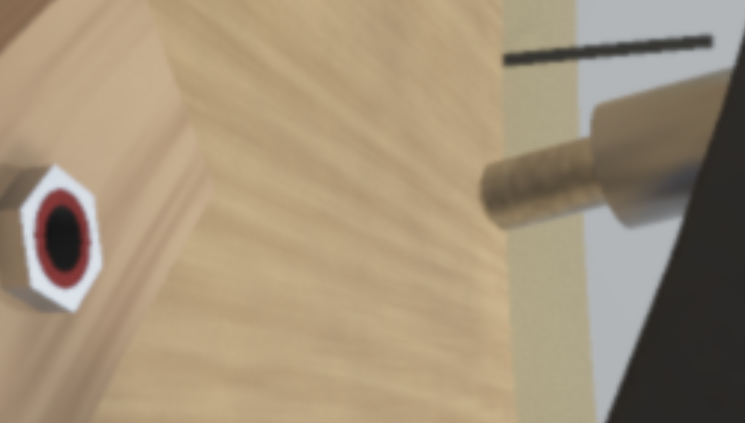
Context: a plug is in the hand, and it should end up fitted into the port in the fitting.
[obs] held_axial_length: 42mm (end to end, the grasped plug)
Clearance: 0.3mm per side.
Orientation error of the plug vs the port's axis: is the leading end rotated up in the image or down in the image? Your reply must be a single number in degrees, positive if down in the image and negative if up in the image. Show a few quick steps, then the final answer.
Leading end at (490, 199)
10 mm back along its center line: (605, 169)
If it were straight, that would be at (614, 189)
The difference has a component of 20.7 px up in the image
At about 13.16 px/mm, that's 20.7 / 13.16 = 1.6 mm
Its back end leans asin(1.6 / 10) = 9° that way, so its leading end points down in the image
Answer: 9

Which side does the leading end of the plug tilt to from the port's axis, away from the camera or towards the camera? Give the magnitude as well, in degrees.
Away, 11°

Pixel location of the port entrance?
(63, 238)

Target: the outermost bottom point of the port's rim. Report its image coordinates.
(66, 273)

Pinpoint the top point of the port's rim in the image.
(60, 204)

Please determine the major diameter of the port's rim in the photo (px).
69 px

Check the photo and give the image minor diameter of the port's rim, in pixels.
38 px

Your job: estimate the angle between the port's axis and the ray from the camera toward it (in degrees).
52°

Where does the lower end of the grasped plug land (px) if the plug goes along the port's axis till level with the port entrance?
(65, 231)

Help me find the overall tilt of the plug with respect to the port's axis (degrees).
14°
